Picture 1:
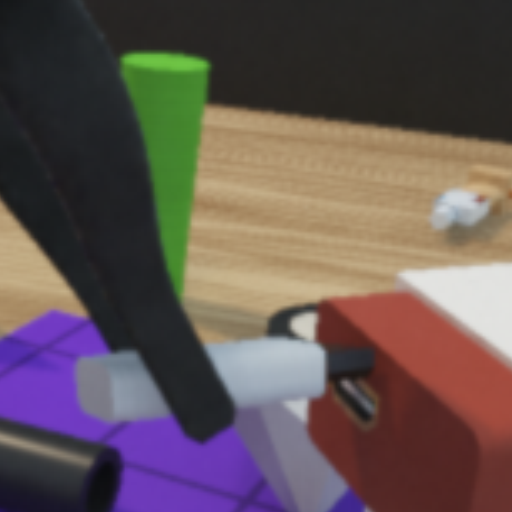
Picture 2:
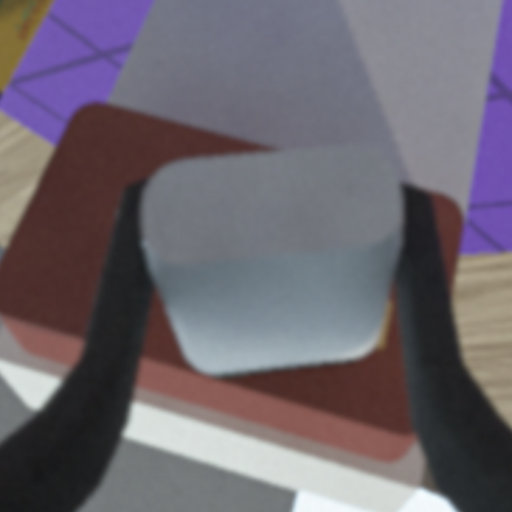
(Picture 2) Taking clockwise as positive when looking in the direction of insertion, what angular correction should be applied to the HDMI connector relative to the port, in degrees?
20.9°
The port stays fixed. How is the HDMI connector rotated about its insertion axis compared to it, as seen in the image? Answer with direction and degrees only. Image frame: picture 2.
counterclockwise 20.9 degrees
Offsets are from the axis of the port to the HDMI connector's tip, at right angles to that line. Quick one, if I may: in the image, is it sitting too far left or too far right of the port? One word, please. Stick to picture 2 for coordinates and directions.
left
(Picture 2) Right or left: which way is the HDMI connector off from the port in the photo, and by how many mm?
Left, 2.5 mm
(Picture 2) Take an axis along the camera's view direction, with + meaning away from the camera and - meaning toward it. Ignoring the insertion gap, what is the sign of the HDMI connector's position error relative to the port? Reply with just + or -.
-
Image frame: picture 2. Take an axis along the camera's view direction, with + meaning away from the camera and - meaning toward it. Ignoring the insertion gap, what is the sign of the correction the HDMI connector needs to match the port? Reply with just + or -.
+
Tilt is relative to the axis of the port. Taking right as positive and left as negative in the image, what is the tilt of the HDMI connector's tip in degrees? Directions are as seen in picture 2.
2.4°
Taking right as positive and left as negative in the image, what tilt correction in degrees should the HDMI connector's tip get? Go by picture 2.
-2.4°
